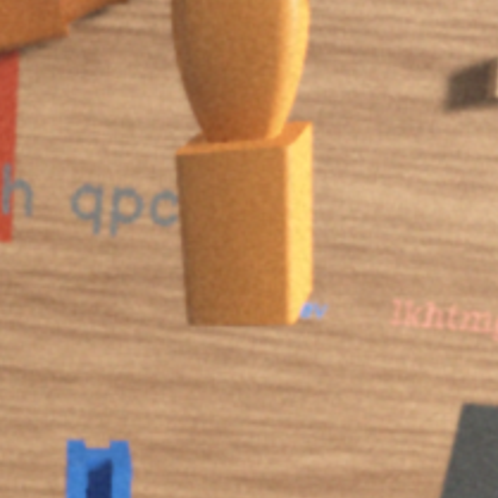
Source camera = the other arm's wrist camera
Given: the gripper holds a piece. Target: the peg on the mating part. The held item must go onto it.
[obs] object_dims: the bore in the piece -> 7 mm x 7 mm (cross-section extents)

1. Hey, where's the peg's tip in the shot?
[98, 453]
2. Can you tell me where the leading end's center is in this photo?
[249, 308]
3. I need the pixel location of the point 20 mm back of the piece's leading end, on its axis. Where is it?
[242, 93]
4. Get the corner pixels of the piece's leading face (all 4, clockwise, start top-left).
[210, 292], [312, 289], [294, 326], [185, 328]
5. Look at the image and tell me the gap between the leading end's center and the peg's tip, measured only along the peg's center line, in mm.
11.9 mm
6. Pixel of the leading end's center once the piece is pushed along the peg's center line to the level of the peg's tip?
[237, 417]
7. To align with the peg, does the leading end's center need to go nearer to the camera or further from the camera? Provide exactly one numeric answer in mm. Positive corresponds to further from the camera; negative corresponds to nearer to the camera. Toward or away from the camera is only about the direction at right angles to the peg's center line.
-11.6
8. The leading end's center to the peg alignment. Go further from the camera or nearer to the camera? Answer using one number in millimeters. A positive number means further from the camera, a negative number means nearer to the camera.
-11.6
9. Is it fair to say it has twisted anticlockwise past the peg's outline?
No
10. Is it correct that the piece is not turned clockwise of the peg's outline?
No
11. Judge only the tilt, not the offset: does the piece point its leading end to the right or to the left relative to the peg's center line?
right
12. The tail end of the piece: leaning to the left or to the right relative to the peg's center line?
left
